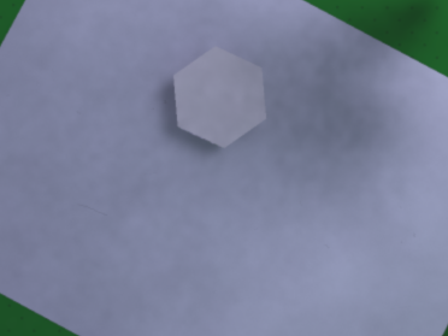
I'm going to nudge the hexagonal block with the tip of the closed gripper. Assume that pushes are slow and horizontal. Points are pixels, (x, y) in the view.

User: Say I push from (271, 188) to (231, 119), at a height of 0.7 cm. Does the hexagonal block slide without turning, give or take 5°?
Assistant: Yes
